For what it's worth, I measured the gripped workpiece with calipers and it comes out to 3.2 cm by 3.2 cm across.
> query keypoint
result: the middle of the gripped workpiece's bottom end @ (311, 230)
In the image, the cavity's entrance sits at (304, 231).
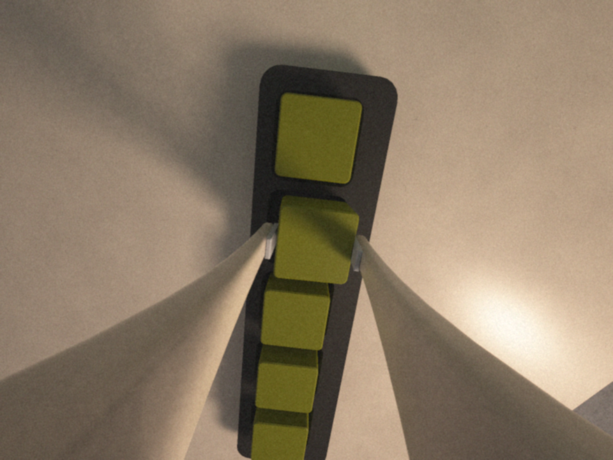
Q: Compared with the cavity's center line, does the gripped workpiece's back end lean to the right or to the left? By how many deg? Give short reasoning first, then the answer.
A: Leading end at (311, 230)
20 mm back along its center line: (314, 244)
If it were straight, that would be at (312, 244)
The difference has a component of 2.6 px to the right
At about 2.38 px/mm, that's 2.6 / 2.38 = 1.1 mm
Its back end leans asin(1.1 / 20) = 3° that way, so its leading end points to the left
Answer: right, 3 deg

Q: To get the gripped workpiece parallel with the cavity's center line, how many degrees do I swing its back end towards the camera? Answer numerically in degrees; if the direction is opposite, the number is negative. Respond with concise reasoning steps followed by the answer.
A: If it were straight, the gripped workpiece would be seen about 17° from end-on
It's seen about 18° from end-on
Its back end leans 18 - 17 = 1° further from the camera, so its leading end points nearer to the camera
Answer: 1

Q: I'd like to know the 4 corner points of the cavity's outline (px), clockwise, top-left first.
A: (269, 188), (349, 197), (337, 271), (263, 262)

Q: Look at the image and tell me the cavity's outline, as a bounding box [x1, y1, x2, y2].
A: [263, 188, 349, 271]

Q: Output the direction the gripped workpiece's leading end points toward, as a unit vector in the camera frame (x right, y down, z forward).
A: [-0.03, -0.30, 0.95]

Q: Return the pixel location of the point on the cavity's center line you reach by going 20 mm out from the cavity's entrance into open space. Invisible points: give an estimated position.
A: (304, 245)

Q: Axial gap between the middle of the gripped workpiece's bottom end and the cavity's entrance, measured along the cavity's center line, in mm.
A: 1.0 mm

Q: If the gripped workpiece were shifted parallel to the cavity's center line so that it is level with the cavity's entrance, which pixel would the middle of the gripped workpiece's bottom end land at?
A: (311, 229)
